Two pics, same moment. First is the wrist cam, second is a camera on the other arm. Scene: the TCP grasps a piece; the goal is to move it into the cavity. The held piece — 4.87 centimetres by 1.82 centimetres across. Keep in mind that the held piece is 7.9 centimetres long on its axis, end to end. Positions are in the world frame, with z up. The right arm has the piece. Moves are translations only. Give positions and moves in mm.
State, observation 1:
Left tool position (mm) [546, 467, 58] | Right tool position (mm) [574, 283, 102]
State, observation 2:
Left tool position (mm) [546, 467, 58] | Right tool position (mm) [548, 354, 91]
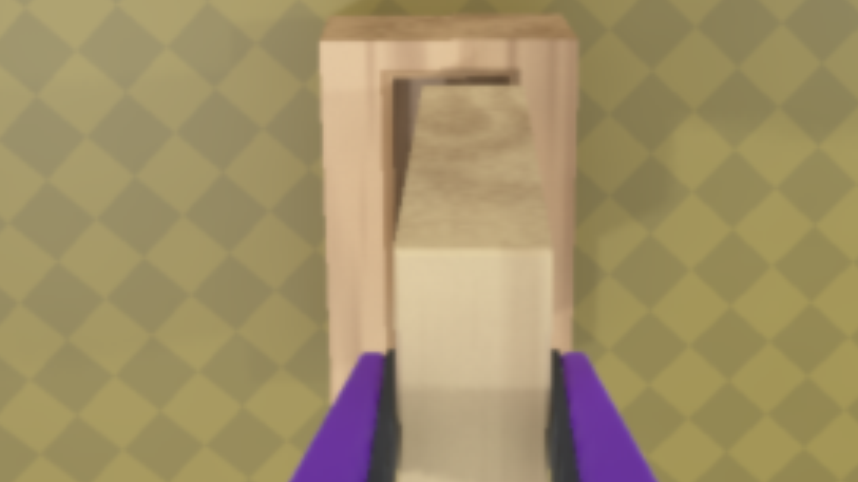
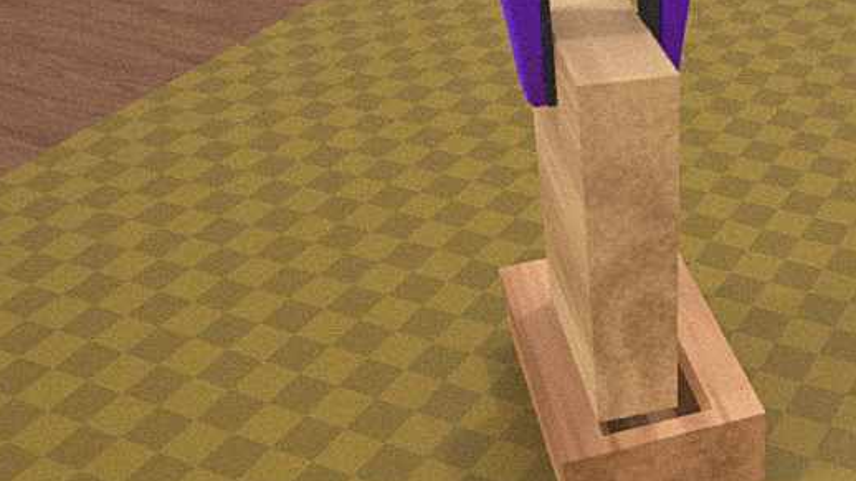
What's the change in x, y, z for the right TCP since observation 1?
[-26, 71, -11]
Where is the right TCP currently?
[548, 354, 91]
